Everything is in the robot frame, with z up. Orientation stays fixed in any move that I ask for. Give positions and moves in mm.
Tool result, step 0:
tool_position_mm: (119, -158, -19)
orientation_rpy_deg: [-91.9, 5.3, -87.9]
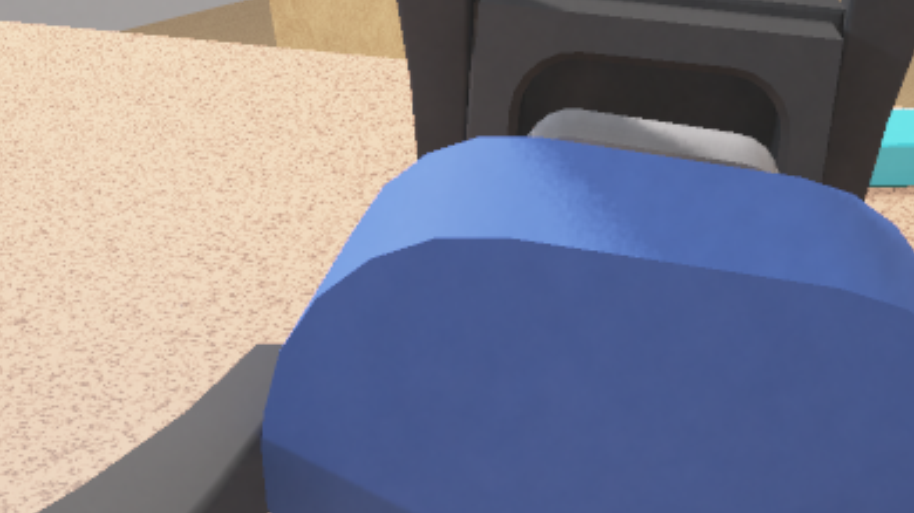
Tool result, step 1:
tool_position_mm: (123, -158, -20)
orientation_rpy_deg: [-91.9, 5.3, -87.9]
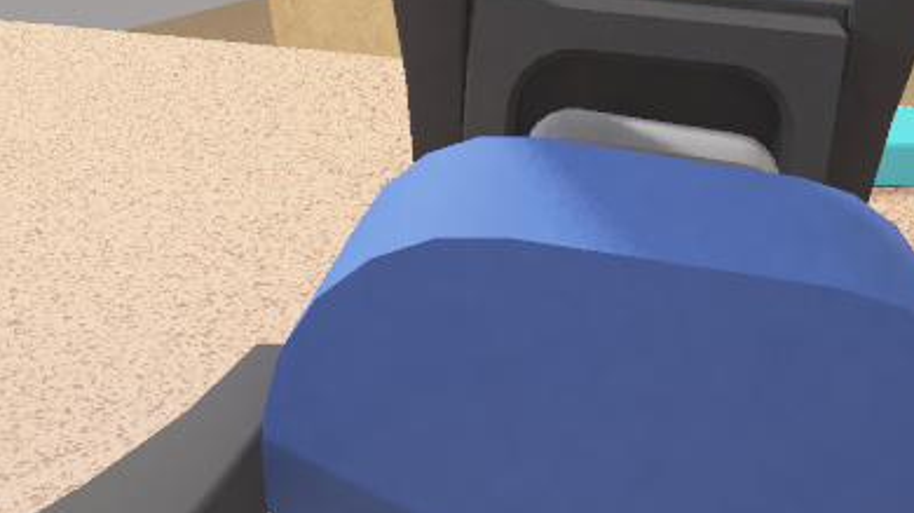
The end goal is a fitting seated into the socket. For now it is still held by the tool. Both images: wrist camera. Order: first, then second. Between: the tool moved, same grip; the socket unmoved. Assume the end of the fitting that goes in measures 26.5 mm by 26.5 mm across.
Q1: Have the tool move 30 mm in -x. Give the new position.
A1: (93, -158, -20)
